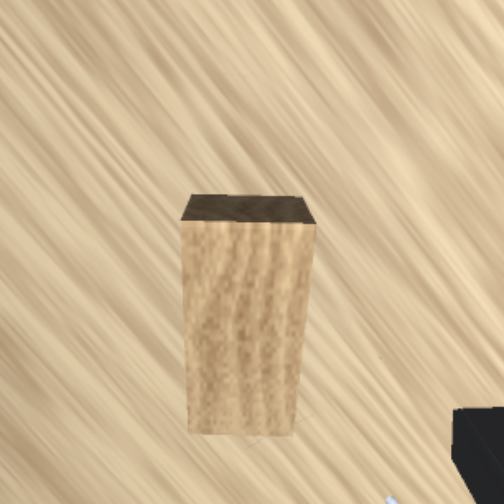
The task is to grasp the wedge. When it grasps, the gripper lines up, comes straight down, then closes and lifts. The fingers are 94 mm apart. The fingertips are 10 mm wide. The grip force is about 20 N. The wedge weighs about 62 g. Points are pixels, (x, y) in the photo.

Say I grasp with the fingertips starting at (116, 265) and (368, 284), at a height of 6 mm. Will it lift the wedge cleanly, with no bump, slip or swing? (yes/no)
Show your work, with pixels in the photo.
Way in: clear.
The fingers overlap it by 32 mm from their tips.
Width at the pads: 41 mm
Once gripped, the pads press on it head-on.
Weight: about 62 g
Center of mass: (244, 295), 5 mm horizontally from the middle of where it's gripped
The pads can hold that.
Answer: yes
